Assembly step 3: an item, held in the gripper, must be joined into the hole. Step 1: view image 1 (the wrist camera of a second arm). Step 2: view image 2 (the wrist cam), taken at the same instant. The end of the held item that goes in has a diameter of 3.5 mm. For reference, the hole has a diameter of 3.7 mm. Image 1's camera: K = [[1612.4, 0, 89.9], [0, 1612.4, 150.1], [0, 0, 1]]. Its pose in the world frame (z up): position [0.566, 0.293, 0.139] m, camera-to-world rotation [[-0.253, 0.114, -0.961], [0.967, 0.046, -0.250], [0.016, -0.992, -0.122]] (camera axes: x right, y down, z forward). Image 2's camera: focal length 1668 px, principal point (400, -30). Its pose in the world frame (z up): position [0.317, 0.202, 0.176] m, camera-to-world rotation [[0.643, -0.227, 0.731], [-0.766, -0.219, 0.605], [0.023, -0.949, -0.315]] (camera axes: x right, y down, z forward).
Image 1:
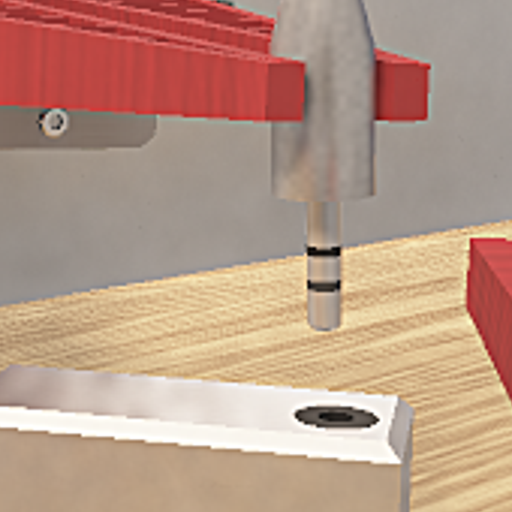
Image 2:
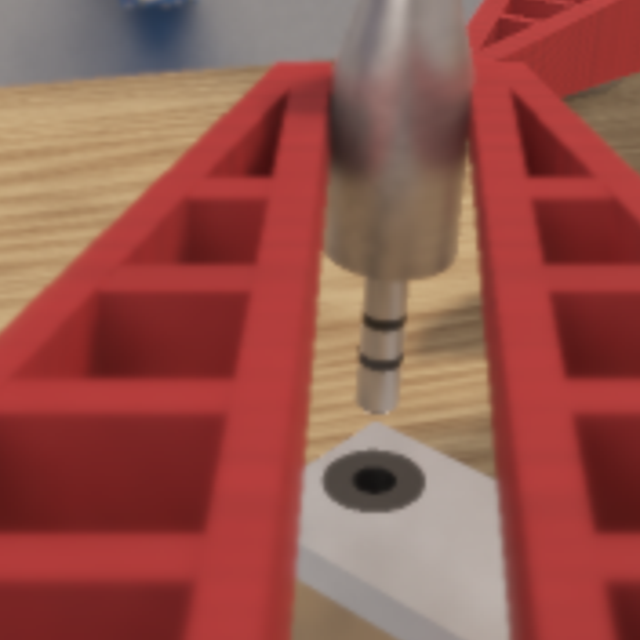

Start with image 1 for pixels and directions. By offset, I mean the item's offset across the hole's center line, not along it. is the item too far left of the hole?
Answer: yes
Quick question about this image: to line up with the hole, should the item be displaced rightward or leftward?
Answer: It should be displaced rightward.
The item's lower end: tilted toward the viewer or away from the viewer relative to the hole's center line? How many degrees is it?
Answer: Away, 2°
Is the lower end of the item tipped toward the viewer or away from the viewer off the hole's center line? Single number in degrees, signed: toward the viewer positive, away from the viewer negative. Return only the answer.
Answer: -2
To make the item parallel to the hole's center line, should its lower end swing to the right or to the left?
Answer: Left
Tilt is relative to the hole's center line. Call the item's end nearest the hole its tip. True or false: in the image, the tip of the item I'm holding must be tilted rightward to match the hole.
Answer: False
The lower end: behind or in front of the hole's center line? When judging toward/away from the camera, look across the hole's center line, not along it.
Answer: Behind
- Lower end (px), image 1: (324, 328)
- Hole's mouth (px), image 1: (336, 417)
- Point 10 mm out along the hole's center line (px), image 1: (339, 320)
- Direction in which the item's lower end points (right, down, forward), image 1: [0.03, 0.99, 0.15]
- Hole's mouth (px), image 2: (374, 480)
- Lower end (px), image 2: (376, 405)
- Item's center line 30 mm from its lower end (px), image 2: (405, 53)
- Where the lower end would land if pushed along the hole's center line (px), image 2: (374, 499)
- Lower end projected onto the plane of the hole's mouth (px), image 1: (321, 411)
